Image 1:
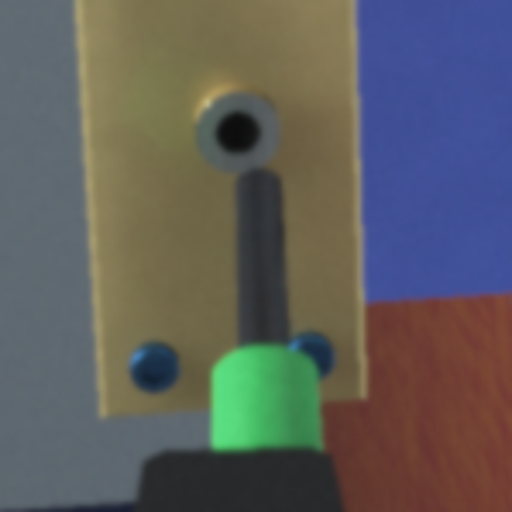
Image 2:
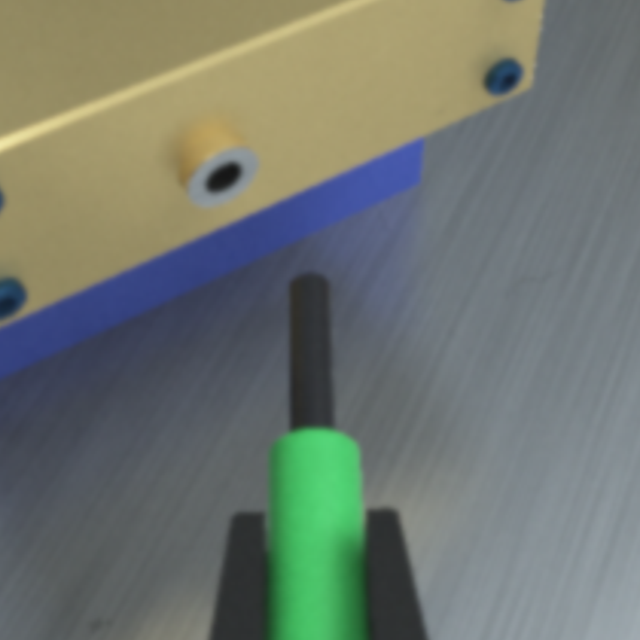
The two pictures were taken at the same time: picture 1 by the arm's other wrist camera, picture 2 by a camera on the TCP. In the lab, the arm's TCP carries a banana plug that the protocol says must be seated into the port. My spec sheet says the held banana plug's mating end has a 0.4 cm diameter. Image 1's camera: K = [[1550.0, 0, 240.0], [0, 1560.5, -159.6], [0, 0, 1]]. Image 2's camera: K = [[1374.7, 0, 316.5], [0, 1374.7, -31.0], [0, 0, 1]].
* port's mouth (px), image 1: (237, 132)
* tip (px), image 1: (257, 178)
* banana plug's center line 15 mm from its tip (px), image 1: (263, 339)
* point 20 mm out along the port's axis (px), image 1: (252, 225)
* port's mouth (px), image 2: (223, 177)
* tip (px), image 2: (309, 281)
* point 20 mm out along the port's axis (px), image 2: (324, 327)
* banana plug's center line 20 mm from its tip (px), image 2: (314, 477)
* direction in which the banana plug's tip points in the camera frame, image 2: [-0.02, -0.63, 0.77]
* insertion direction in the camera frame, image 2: [-0.50, -0.58, 0.64]
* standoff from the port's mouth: 14.6 mm
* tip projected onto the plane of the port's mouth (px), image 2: (238, 176)
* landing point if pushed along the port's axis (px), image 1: (246, 115)
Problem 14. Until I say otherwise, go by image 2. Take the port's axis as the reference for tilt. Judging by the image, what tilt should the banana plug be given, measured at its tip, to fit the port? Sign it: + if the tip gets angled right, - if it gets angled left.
-26°
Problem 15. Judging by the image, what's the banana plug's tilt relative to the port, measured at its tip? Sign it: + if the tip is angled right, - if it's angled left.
26°
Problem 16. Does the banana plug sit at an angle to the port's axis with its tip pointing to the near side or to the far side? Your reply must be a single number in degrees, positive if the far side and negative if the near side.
+13
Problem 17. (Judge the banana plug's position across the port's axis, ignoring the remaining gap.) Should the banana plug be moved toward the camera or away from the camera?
toward the camera
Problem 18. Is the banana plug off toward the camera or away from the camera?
away from the camera
